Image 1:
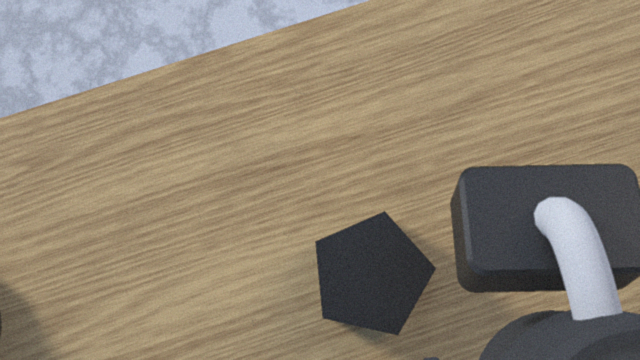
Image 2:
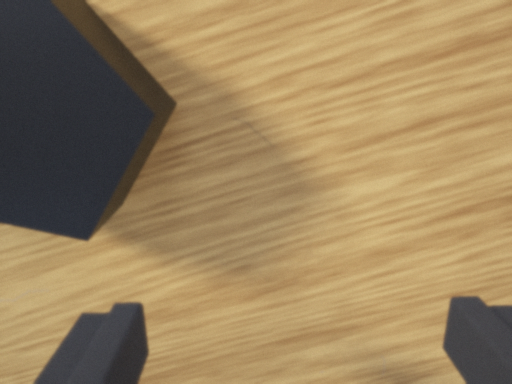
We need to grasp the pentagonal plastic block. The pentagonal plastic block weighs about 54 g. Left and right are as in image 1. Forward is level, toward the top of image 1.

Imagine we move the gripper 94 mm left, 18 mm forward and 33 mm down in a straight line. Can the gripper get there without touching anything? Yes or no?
No
